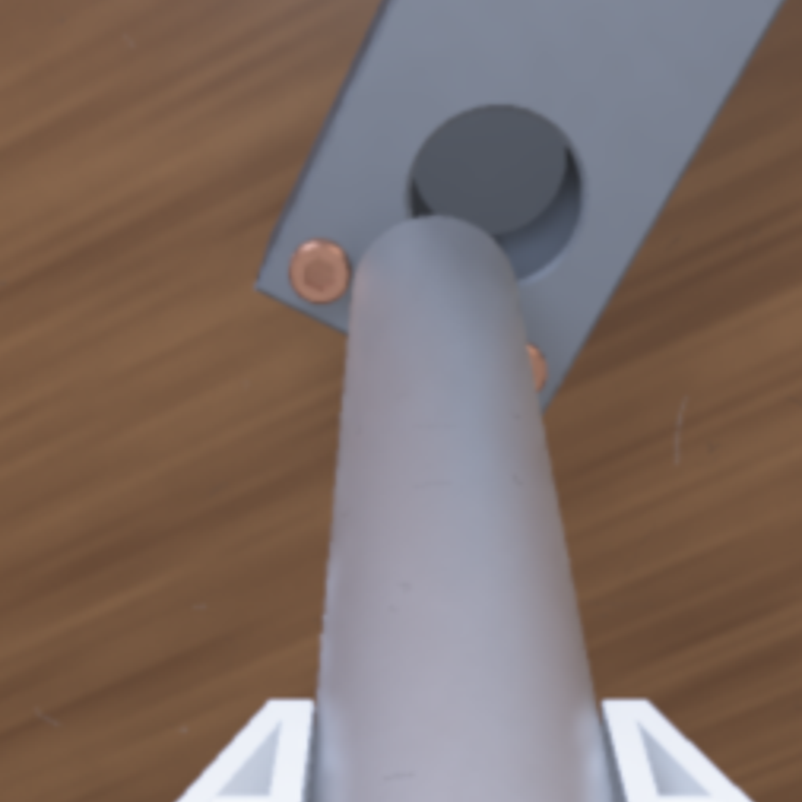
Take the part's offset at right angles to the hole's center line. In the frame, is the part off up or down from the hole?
down

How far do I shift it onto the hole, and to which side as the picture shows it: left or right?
6.5 mm to the right

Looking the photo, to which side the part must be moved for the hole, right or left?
Right

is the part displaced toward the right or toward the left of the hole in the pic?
toward the left

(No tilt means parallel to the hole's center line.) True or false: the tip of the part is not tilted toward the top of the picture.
False
